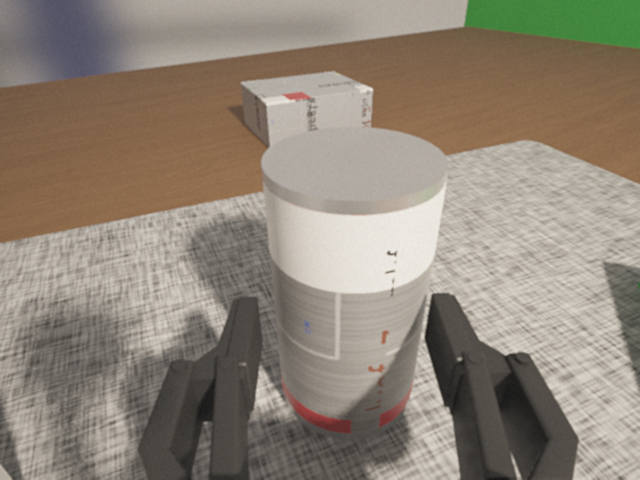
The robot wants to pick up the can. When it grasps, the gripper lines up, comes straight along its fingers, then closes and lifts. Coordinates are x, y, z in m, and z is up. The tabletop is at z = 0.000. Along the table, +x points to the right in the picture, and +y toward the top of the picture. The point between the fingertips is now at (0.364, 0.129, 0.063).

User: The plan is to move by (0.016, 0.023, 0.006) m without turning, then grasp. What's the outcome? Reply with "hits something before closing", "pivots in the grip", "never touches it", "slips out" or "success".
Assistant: hits something before closing
